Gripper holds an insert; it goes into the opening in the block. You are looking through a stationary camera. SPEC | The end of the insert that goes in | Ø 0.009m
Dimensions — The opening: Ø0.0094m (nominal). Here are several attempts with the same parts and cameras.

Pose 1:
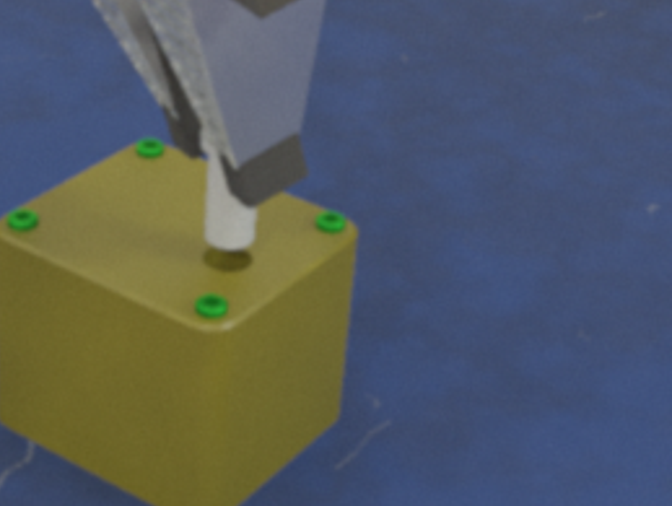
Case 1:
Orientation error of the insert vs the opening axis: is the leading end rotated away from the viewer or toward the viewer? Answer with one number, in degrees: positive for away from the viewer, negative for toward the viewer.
0
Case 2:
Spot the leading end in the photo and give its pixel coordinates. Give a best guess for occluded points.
(229, 236)
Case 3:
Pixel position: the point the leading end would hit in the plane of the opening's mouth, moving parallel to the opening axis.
(227, 258)

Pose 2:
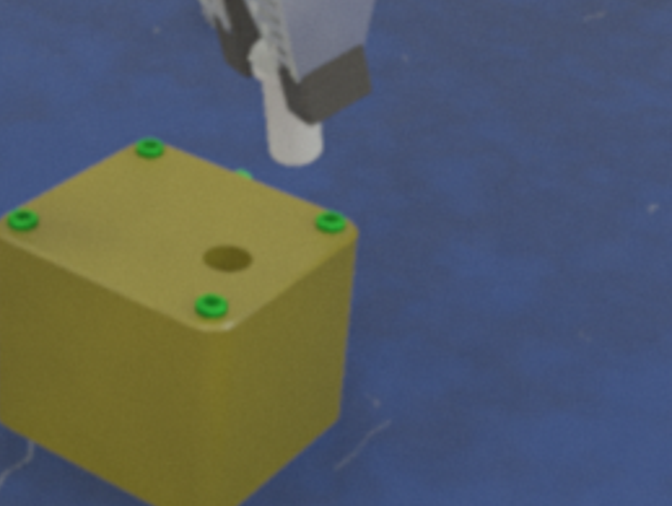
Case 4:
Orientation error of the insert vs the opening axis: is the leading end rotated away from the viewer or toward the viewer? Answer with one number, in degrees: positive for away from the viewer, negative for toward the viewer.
14
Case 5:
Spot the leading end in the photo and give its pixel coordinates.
(295, 147)
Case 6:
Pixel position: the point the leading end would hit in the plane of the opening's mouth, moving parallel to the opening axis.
(285, 279)

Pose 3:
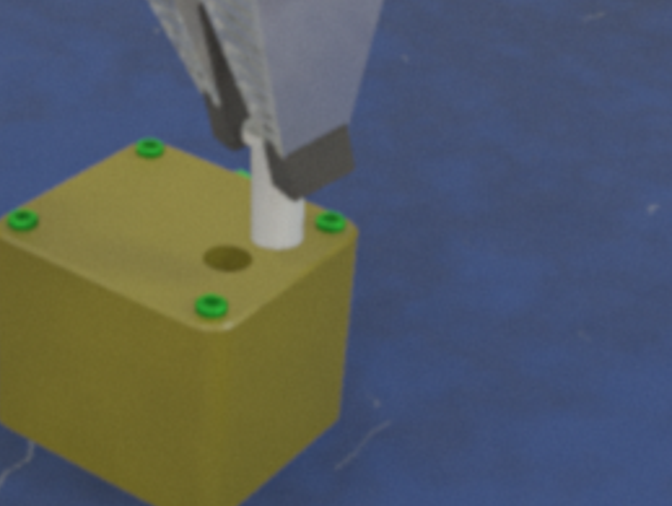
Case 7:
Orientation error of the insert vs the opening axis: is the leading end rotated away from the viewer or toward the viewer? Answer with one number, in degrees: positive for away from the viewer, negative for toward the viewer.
-5
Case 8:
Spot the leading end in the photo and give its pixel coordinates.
(276, 237)
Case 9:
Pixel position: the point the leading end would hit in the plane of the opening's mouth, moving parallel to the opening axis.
(272, 293)

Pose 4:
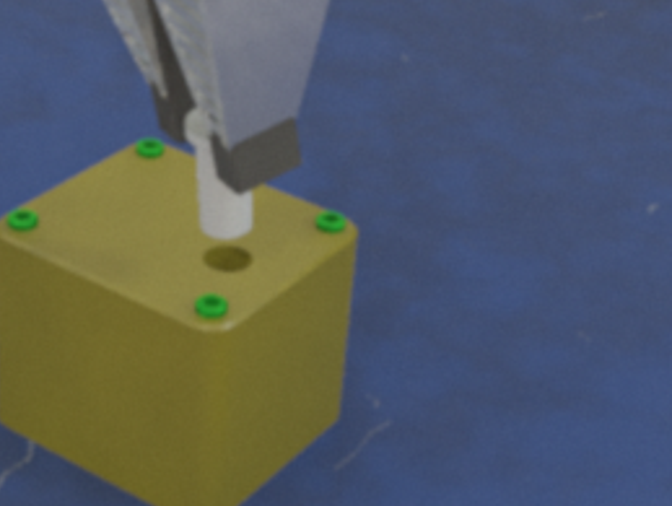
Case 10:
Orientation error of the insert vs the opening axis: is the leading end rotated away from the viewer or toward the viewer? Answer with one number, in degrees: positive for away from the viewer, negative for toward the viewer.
5
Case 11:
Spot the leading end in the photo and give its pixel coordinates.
(226, 223)
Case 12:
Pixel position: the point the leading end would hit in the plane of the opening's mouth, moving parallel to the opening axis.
(222, 292)

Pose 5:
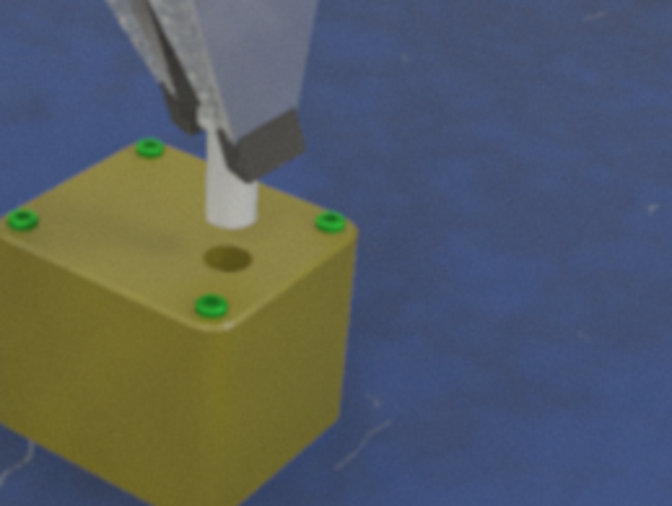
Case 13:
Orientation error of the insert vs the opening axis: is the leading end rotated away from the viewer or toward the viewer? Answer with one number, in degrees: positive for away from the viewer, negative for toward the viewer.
-4
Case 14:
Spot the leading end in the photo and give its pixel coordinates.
(231, 216)
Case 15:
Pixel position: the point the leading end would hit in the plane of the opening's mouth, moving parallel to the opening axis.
(228, 258)

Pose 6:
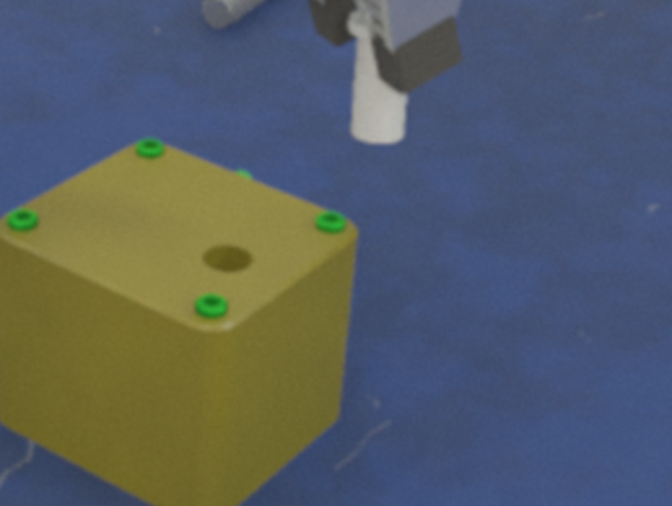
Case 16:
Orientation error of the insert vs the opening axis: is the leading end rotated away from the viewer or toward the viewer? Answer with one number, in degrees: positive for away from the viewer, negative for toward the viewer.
-5
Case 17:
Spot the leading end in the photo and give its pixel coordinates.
(377, 133)
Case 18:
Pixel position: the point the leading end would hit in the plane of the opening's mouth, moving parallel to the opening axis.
(362, 274)

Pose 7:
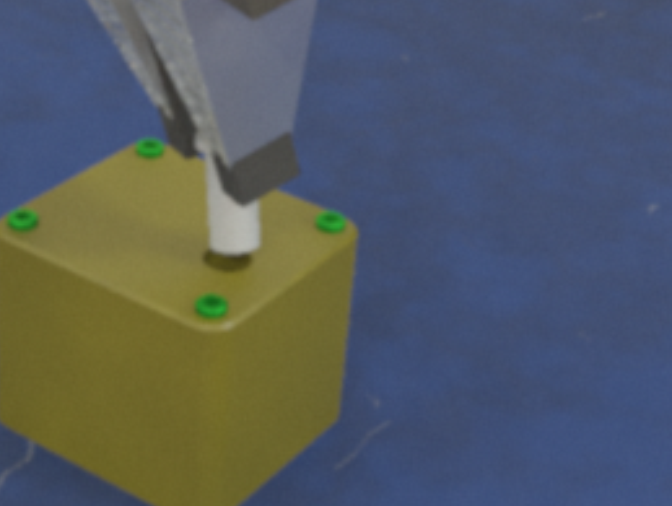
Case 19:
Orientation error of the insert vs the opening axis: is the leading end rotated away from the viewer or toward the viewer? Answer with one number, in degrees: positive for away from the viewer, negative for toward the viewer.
-12
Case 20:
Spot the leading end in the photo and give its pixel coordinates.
(235, 244)
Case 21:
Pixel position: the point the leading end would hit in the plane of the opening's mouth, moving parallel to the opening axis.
(234, 260)

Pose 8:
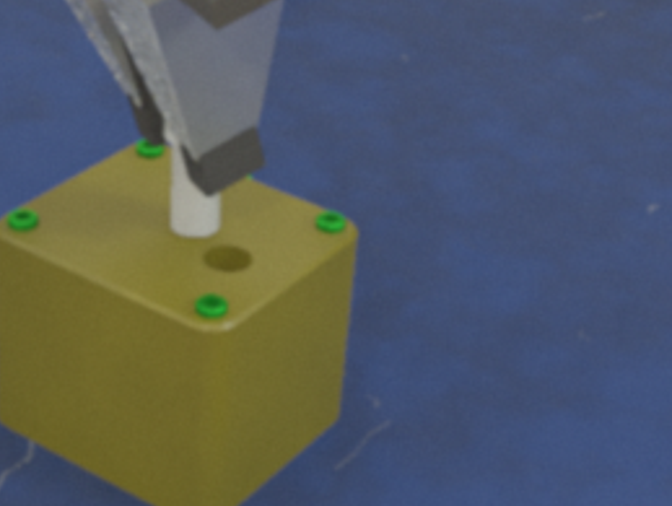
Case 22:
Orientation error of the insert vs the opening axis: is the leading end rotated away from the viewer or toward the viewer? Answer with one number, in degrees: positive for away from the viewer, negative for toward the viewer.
-2
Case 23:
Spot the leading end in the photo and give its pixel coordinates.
(195, 225)
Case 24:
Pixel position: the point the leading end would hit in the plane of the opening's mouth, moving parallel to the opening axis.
(194, 226)
